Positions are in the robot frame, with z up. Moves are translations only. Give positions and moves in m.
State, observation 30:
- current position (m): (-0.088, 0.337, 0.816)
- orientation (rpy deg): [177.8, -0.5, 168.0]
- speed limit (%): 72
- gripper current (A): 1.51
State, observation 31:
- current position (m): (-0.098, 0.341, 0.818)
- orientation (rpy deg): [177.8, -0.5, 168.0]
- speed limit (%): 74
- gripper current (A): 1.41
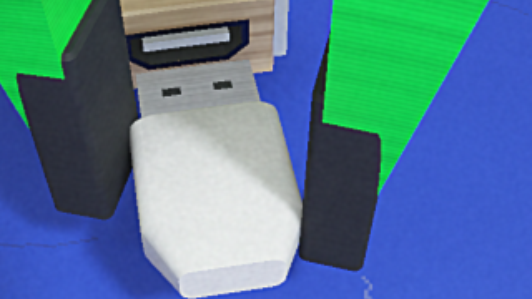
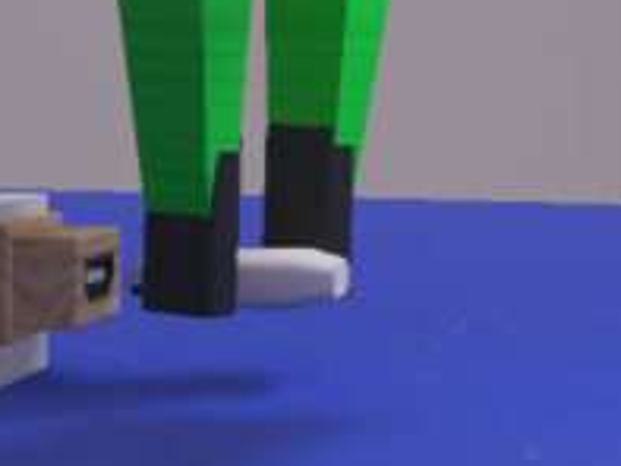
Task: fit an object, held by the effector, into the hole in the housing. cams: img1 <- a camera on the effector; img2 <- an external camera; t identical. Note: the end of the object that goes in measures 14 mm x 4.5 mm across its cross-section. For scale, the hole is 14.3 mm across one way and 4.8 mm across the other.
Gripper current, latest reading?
1.41 A
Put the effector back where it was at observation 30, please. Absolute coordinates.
(-0.088, 0.337, 0.816)
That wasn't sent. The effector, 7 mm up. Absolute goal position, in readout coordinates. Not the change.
(-0.098, 0.341, 0.825)
